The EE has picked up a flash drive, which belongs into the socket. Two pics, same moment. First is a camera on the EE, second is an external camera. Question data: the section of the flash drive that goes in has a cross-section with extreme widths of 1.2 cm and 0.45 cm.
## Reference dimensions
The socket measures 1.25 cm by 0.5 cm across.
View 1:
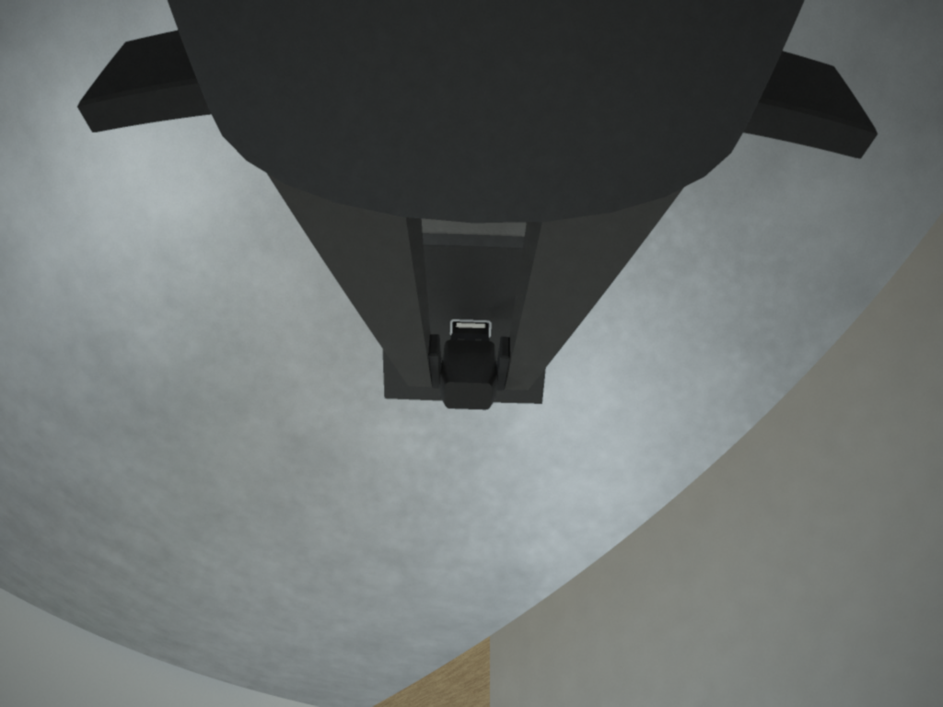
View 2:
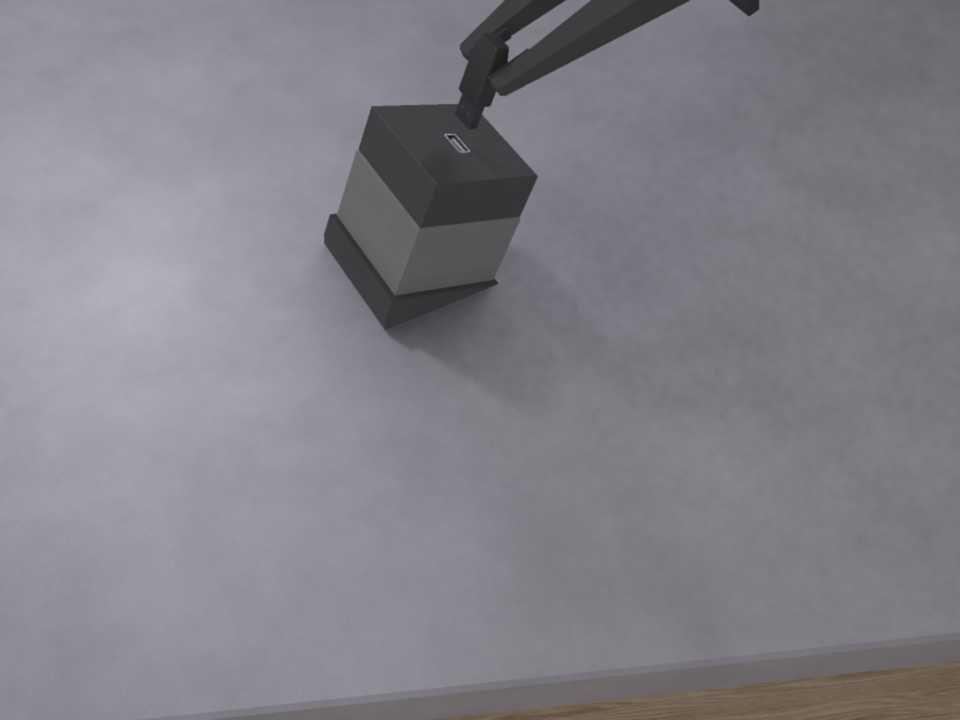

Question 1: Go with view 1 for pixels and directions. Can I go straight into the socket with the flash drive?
Yes. It's lined up and straight, so slide it straight in.
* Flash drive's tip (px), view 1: (469, 340)
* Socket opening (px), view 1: (470, 328)
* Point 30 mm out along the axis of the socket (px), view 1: (469, 363)
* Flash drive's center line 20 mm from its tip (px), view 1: (469, 365)
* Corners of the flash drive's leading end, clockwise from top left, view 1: (451, 333), (489, 334), (488, 347), (450, 346)
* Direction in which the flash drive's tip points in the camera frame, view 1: [0.01, -0.38, 0.93]
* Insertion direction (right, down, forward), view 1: [0.01, -0.38, 0.93]
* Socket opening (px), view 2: (457, 143)
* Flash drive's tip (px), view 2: (465, 121)
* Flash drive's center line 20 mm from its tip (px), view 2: (480, 81)
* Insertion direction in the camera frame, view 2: [-0.33, 0.70, 0.64]
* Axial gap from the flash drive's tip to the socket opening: 11.2 mm
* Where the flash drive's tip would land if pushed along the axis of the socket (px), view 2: (457, 143)
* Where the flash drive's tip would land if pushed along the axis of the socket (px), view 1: (470, 328)
